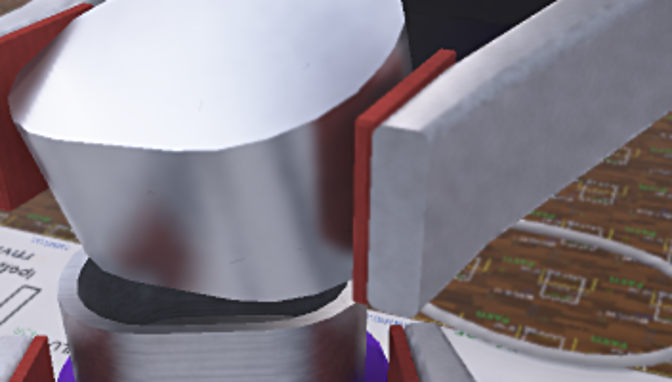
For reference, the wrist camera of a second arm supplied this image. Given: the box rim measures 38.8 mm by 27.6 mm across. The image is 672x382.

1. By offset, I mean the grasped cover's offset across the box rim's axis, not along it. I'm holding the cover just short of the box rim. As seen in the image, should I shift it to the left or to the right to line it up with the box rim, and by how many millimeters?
To the left, 5 mm
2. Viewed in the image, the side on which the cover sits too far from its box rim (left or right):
Right
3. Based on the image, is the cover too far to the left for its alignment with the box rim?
No
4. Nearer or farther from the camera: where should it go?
farther
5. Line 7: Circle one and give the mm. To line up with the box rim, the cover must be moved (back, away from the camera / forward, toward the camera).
Back, away from the camera, 2 mm
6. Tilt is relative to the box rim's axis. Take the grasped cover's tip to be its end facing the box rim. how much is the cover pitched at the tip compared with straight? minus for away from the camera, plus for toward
-10°
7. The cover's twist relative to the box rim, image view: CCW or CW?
CW
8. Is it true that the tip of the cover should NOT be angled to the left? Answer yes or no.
no
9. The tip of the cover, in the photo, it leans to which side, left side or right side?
right
